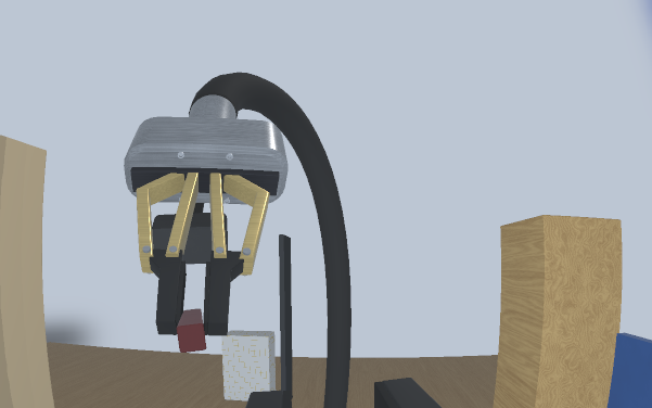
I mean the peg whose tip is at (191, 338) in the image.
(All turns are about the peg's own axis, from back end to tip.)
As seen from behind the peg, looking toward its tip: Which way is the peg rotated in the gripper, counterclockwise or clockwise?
Clockwise
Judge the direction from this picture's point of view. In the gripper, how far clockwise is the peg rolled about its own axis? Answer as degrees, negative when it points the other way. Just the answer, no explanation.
-8
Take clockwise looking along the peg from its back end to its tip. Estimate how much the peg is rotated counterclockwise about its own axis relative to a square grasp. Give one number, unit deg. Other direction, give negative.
-8
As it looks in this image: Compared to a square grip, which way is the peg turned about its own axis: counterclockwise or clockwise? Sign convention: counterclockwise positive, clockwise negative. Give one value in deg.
+8
